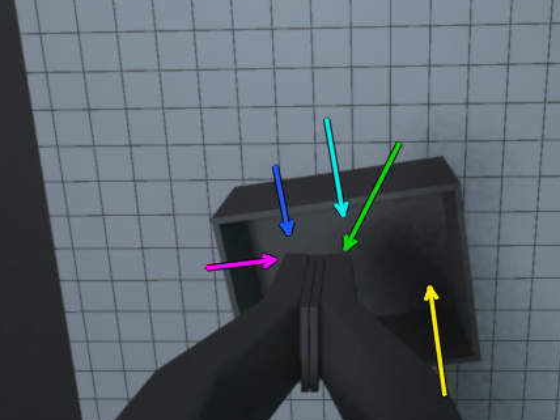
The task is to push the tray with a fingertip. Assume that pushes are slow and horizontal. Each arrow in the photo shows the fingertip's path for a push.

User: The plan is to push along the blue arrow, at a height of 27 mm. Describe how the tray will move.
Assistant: It slides, and turns counterclockwise by about 15° (seen from above).
